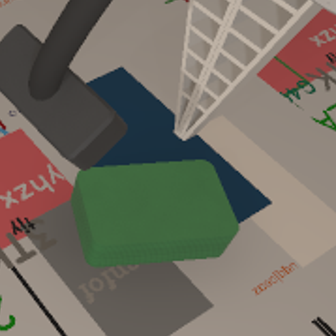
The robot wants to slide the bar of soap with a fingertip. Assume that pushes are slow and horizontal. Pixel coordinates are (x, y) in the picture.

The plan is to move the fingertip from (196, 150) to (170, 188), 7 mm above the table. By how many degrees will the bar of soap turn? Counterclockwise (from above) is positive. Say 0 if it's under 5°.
-15
